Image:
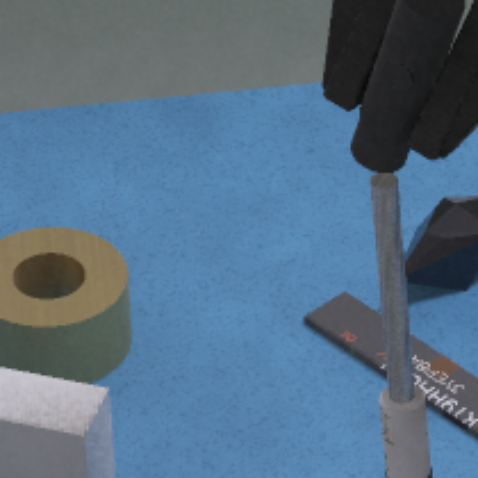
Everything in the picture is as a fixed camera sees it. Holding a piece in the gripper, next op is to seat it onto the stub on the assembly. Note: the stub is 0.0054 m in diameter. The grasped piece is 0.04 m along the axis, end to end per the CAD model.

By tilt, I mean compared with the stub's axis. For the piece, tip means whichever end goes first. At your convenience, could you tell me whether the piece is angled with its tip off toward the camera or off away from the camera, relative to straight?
Away
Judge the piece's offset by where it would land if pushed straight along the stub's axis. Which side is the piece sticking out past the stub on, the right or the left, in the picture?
left
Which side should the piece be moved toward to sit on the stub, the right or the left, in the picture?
right
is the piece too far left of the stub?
yes
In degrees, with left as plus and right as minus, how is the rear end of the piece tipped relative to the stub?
-18°
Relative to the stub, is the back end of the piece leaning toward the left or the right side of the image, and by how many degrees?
Toward the right side, 18 degrees
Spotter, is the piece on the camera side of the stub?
Yes
